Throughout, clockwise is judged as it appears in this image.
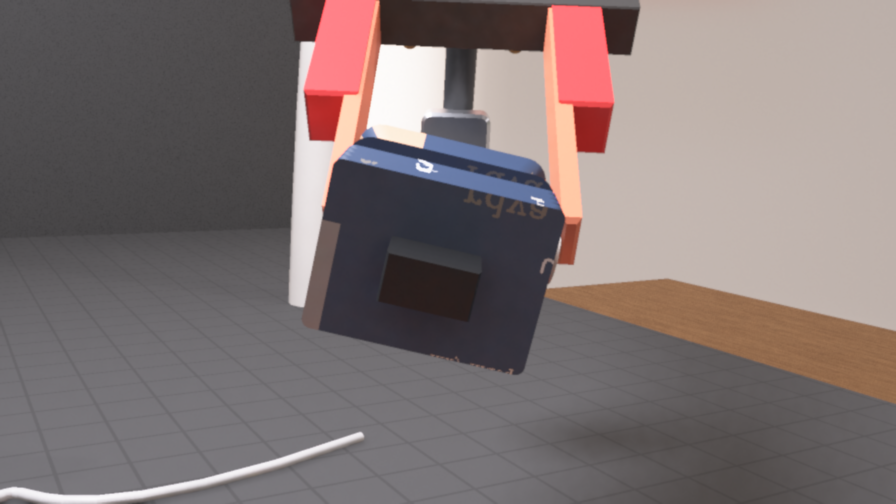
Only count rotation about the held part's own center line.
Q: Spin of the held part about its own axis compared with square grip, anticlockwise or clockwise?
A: Clockwise

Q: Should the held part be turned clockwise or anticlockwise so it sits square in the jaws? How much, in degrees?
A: Anticlockwise, 11°
